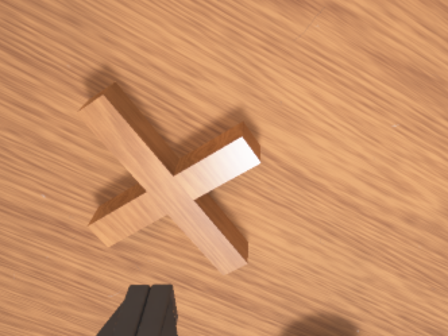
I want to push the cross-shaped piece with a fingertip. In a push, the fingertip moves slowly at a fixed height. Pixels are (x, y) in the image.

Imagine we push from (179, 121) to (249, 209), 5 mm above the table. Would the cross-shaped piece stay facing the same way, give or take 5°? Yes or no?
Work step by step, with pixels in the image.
In the image, it goes mostly down.
The center of mass is at (173, 186). Projected to the push's height, it's at (175, 180).
The push's line passes right of the center of mass.
Pushing down, right of the center of mass, turns it clockwise.
Answer: No
